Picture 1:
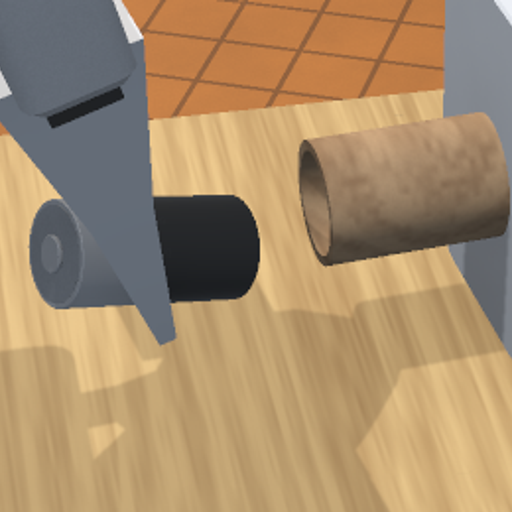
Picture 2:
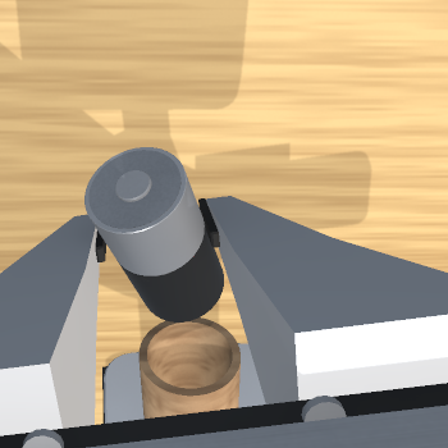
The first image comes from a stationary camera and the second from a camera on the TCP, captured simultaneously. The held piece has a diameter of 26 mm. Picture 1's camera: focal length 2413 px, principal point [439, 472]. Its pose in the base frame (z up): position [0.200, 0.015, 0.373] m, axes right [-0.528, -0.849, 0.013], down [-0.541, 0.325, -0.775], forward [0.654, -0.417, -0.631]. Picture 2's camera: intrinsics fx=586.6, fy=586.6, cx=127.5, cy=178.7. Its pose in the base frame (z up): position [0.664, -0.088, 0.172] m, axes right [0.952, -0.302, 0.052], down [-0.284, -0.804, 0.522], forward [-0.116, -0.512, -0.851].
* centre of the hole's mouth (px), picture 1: [315, 203]
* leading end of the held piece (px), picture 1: [232, 247]
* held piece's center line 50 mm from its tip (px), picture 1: [54, 254]
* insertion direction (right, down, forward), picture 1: [0.95, -0.19, 0.25]
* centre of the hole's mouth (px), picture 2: [189, 353]
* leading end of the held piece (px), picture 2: [182, 283]
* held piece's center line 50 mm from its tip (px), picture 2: [133, 187]
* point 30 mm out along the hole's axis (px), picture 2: [187, 280]
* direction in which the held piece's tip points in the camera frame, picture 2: [0.30, 0.60, 0.74]
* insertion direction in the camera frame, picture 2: [0.07, 0.85, 0.52]
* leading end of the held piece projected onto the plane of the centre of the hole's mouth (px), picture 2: [183, 333]
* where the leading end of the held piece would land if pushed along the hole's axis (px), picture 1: [316, 232]
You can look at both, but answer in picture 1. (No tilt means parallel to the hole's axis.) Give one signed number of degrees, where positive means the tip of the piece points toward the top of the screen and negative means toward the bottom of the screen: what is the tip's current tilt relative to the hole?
-6
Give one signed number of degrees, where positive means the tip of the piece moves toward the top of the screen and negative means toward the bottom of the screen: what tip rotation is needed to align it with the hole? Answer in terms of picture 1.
6
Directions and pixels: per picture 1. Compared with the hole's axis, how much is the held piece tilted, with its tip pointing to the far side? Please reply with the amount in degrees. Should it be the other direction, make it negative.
23
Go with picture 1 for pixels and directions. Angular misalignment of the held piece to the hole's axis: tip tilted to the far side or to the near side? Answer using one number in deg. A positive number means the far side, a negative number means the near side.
23
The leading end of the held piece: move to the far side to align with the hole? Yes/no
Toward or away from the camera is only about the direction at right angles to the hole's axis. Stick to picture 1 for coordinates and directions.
no
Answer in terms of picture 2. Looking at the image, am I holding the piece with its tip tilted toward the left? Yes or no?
No
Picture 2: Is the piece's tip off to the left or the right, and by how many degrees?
The right, 13°
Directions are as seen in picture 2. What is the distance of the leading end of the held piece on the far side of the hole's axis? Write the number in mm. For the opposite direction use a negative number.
8.2
